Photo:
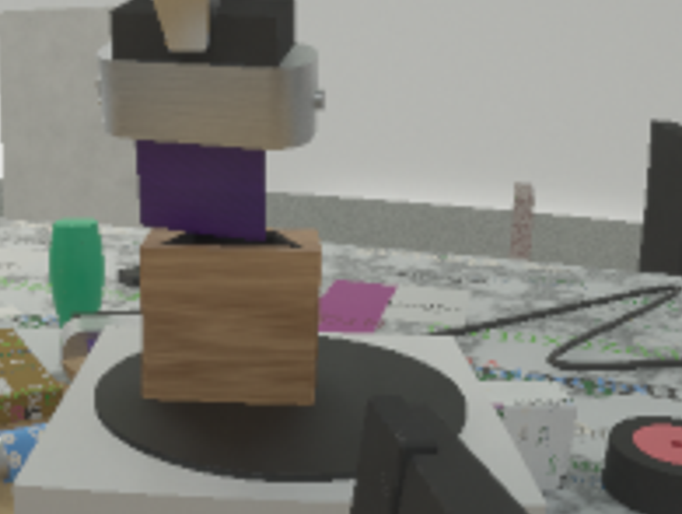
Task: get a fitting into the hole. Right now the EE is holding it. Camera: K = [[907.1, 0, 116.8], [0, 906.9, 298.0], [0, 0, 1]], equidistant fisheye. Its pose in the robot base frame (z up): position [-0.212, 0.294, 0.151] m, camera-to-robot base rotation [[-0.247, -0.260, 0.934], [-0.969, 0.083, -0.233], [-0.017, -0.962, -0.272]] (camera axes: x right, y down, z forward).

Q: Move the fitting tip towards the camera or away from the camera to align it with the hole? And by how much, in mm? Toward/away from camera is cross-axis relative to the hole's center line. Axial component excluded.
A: Can't tell exactly from this view: somewhere between 18 mm towards and 2 mm away. I'd look again from closer, or from another side.
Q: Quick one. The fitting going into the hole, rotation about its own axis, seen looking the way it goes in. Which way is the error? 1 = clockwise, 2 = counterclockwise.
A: 1
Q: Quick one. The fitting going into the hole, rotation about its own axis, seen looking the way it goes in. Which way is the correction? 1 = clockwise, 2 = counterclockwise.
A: 2
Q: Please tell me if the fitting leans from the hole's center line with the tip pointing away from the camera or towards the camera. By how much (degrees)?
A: Away, 15°
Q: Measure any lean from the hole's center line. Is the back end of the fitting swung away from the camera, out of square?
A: No
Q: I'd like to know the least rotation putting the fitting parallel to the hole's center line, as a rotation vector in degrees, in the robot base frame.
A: [7, 14, 0]
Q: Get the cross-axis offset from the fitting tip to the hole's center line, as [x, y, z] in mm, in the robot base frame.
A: [-3.2, -5.2, 0.0]
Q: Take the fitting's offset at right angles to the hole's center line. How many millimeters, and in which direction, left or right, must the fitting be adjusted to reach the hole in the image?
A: 6 mm, right
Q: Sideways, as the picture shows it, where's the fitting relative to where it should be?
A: Too far left
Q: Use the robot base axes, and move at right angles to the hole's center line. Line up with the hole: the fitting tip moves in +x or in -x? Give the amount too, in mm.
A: Unclear from this view: probably between 11 mm -x and 1 mm -x. A closer look or another angle would help.
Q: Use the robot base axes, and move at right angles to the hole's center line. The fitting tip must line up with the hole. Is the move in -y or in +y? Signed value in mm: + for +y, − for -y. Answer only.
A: -5
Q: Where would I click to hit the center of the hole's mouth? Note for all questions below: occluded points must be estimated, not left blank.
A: (232, 237)
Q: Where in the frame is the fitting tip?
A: (211, 220)
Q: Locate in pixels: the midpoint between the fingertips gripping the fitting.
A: (208, 51)
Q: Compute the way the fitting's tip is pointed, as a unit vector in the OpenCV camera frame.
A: [0.07, 0.86, 0.51]
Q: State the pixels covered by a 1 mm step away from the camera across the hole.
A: 0.7
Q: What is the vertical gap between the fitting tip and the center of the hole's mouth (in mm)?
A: 5 mm
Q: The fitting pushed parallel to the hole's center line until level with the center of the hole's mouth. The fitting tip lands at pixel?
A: (211, 236)
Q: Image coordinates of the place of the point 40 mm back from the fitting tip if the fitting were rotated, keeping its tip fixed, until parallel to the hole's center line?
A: (211, 78)
